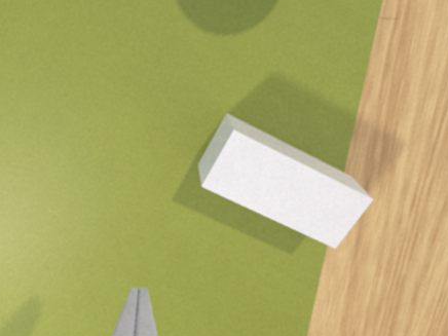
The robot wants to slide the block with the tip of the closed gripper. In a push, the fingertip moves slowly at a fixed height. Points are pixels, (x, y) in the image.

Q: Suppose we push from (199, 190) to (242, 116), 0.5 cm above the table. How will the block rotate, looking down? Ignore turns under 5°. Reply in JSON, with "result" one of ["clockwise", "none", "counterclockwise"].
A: {"result": "clockwise"}
